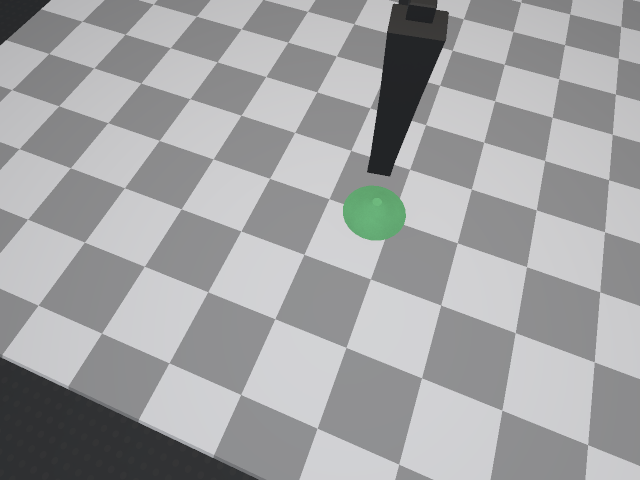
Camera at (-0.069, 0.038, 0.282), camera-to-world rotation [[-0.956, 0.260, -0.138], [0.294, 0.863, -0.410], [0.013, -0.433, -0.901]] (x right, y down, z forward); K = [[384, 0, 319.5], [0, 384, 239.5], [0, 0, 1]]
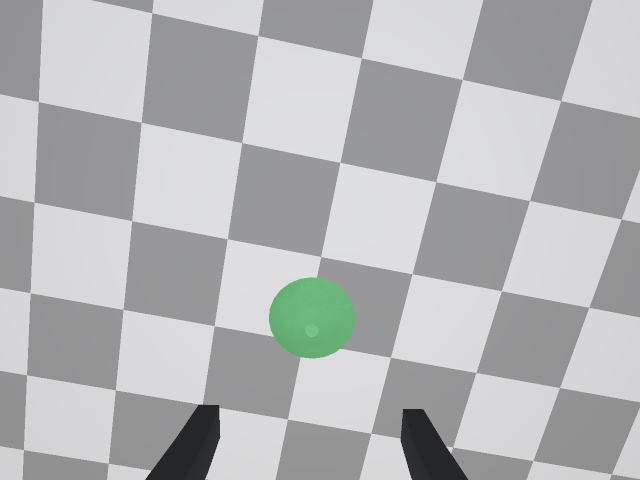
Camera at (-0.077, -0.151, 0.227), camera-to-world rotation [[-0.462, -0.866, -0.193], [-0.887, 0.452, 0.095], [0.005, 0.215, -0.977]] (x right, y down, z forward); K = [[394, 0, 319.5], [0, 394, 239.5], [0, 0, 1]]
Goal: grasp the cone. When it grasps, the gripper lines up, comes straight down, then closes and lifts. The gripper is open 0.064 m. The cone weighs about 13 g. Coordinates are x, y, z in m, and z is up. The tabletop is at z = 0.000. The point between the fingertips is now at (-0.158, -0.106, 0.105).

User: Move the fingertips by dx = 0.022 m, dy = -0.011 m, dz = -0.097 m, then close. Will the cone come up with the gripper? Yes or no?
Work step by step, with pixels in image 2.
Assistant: Open fingertips: (256, 272) and (367, 275)
Their height above the table: 0.009 m
Way in: clear.
Between the pads: nothing. They close 0.007 m short of it.
Answer: No
